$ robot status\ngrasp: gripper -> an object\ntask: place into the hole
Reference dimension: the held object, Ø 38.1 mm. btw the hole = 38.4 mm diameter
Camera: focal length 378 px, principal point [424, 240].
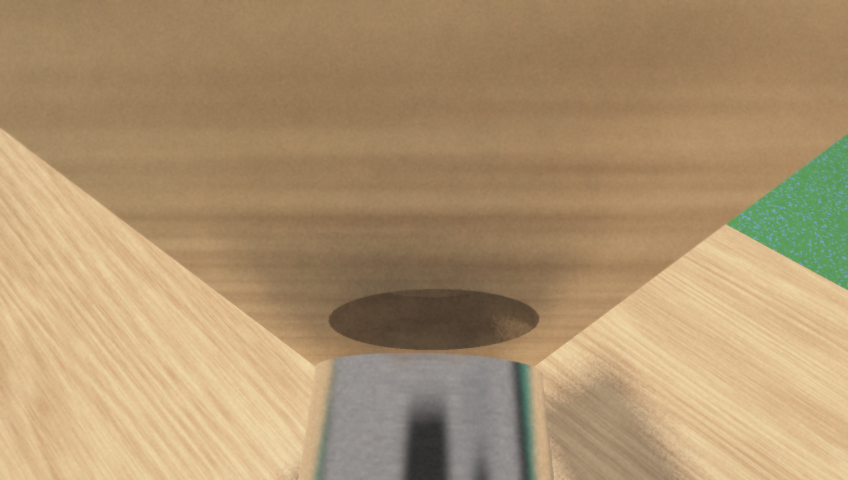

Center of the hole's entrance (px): [433, 326]
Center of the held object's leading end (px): [428, 375]
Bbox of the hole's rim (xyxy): [329, 289, 538, 349]
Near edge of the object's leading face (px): [426, 353]
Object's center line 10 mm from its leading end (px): [426, 440]
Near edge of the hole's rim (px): [433, 288]
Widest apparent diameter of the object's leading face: 225 px
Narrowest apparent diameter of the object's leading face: 35 px
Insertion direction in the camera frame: [0.00, -0.88, 0.48]
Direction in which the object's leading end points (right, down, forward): [0.03, -0.88, 0.46]
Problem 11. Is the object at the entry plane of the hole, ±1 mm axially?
No
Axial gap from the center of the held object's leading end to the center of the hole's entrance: 9 mm
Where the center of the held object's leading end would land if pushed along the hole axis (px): [427, 325]
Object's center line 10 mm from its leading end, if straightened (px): [428, 440]
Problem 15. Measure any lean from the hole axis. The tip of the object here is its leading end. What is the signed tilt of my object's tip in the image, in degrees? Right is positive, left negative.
2°
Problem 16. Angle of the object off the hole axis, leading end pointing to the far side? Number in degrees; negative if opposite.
-1
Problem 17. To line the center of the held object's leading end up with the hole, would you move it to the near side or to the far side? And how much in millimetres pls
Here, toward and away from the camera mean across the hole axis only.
Far side, 1 mm
